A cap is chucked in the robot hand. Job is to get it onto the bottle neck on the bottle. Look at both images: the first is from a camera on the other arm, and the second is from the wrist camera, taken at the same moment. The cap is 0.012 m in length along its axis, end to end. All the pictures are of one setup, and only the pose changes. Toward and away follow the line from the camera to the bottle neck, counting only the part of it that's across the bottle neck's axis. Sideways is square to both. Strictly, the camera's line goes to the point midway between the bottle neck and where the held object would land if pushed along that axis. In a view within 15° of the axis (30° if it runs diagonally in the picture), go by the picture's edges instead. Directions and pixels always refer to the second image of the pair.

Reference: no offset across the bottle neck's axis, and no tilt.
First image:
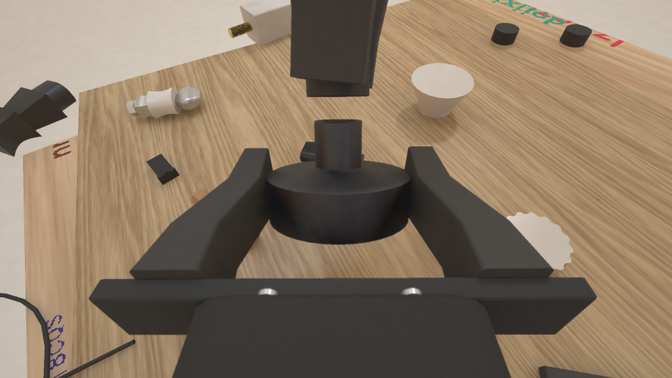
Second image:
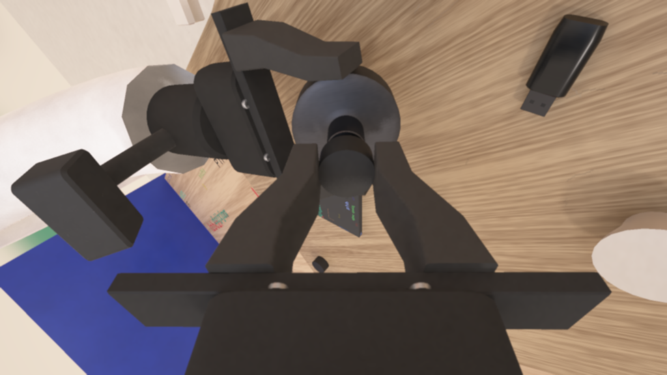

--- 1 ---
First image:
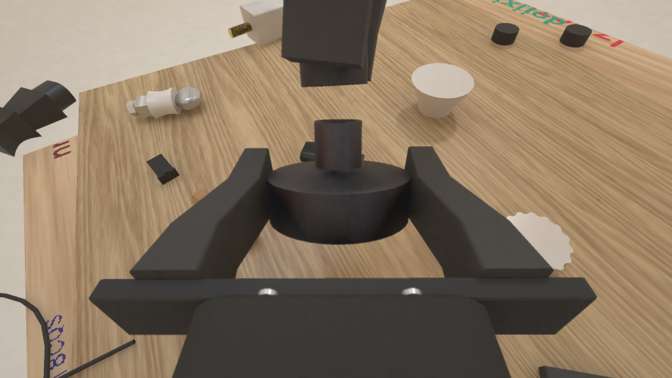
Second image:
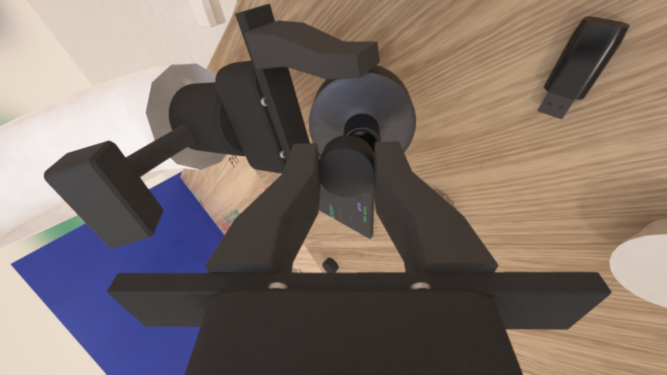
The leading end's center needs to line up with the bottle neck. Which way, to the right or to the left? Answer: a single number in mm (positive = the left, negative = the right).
-5.8

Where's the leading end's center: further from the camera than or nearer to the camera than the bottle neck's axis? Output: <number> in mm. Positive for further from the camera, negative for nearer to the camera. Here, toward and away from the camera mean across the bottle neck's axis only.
0.0

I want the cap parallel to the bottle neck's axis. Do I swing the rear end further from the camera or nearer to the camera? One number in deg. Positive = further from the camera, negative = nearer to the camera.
1

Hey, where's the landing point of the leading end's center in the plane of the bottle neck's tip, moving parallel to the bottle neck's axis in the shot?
(348, 145)

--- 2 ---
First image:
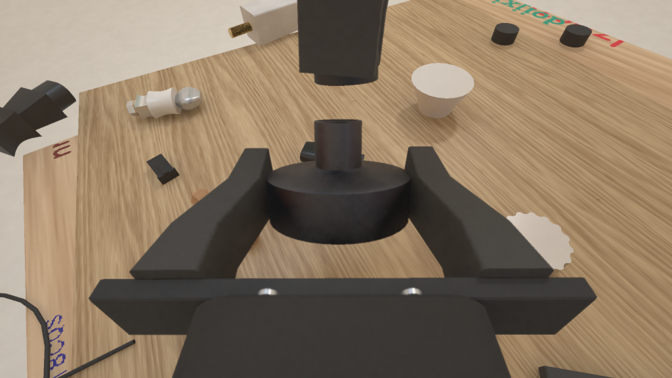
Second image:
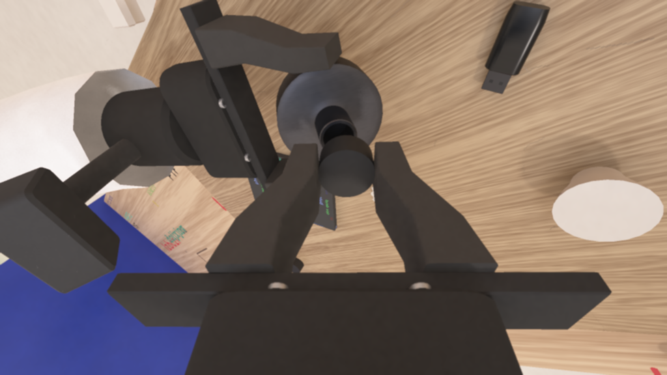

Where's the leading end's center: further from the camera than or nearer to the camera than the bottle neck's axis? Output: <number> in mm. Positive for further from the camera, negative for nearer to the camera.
3.0

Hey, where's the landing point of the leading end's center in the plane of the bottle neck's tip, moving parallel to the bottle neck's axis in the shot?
(339, 143)

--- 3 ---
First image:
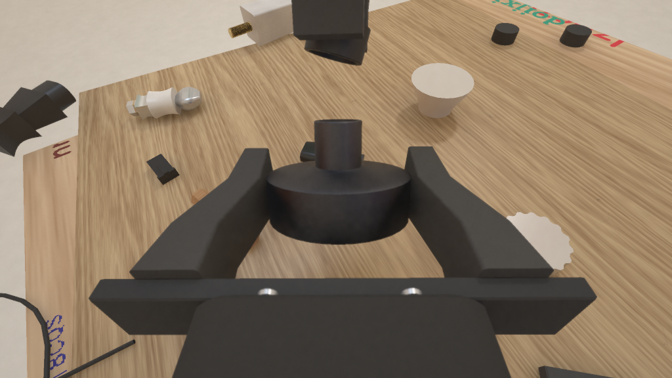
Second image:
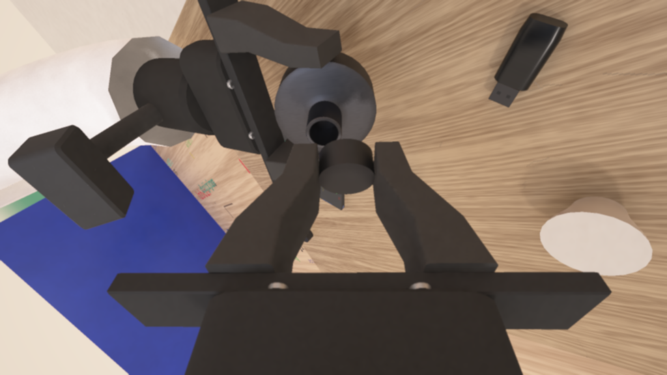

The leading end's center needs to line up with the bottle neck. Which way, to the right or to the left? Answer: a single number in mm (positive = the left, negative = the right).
10.2

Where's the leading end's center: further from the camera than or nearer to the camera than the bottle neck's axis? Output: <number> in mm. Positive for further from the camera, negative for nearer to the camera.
-3.7

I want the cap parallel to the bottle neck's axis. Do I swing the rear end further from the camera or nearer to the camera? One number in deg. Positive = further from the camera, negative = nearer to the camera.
-15

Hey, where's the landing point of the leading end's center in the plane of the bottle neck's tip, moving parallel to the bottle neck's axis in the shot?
(345, 127)

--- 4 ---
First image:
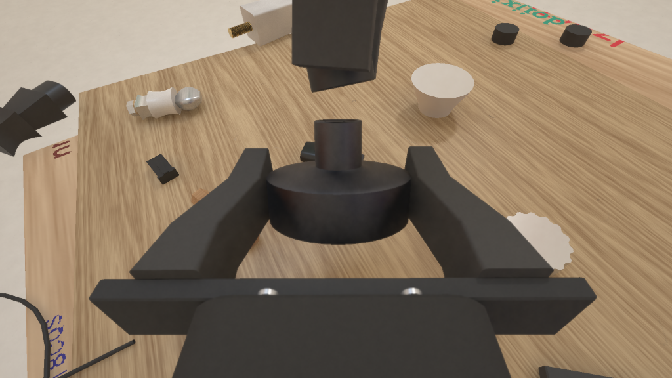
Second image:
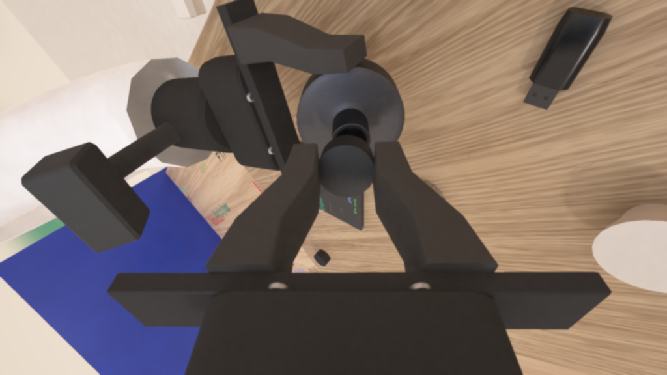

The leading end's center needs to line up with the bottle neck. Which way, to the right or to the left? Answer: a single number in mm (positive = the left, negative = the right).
-1.9

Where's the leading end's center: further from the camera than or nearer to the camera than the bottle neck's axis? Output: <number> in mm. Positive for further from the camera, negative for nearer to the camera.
2.2

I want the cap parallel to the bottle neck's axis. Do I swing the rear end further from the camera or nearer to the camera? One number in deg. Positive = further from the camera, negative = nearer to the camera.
10

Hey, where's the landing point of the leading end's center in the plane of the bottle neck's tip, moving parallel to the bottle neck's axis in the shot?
(347, 146)

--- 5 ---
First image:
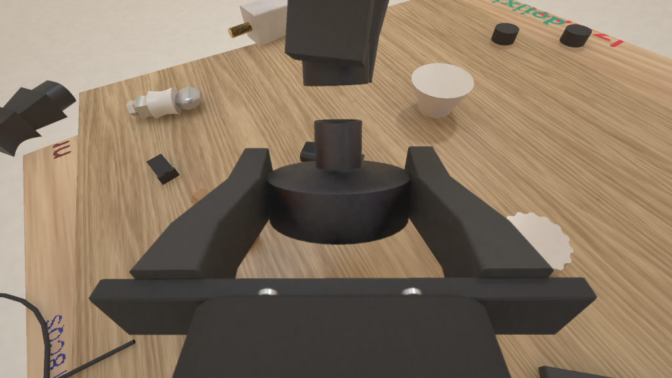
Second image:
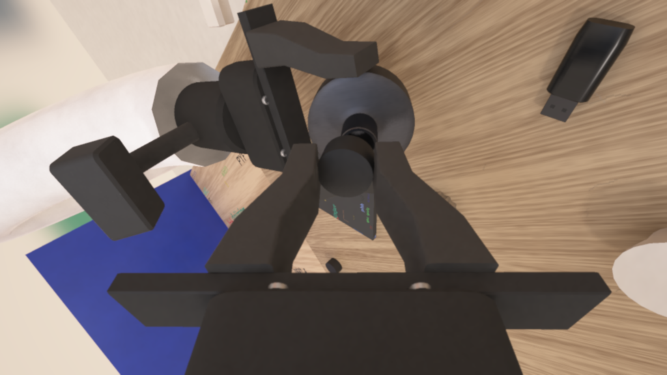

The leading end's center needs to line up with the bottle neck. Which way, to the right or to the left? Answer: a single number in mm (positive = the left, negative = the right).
-3.4

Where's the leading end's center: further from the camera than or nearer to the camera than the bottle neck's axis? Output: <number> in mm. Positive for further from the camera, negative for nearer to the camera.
0.4

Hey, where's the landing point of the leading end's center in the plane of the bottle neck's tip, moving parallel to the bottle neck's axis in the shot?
(350, 145)
